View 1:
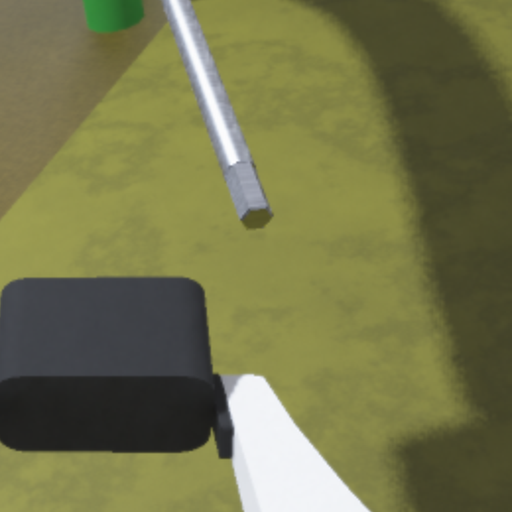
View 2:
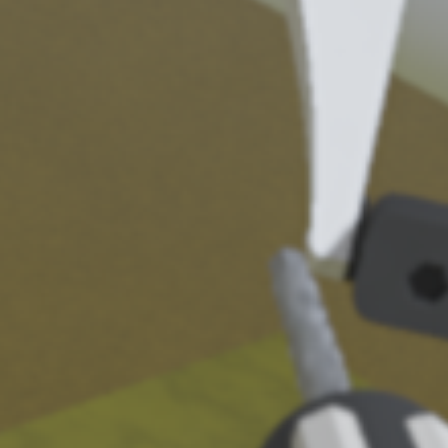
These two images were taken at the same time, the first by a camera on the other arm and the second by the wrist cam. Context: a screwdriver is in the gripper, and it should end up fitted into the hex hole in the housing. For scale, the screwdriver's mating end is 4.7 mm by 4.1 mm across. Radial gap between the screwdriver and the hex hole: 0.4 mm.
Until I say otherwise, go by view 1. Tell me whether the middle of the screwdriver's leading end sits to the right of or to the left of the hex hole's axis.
Right
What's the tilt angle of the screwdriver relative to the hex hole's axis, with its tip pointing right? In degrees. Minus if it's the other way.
+8
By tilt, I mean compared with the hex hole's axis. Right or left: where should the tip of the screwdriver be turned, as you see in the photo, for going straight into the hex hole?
left
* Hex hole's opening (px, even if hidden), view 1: (130, 320)
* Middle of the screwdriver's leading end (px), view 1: (257, 219)
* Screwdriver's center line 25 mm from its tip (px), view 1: (217, 113)
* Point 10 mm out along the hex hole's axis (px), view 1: (129, 266)
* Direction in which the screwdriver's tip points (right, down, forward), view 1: [0.09, 0.73, -0.68]
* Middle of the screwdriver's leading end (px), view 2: (287, 266)
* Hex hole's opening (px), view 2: (427, 284)
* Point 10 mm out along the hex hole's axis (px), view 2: (427, 301)
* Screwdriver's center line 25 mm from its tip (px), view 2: (303, 319)
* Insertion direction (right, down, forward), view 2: [0.05, -0.37, 0.93]
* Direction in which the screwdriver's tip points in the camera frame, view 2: [-0.08, -0.40, 0.91]
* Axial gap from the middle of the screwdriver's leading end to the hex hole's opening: 17.2 mm
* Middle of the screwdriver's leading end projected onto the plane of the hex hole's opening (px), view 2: (295, 239)
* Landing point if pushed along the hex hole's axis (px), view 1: (272, 309)
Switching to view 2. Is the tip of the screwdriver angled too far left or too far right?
Too far left
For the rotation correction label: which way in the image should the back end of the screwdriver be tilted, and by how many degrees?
Left, 7°
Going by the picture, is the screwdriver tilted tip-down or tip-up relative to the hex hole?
tip-up
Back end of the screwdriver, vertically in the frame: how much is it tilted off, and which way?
2°, down
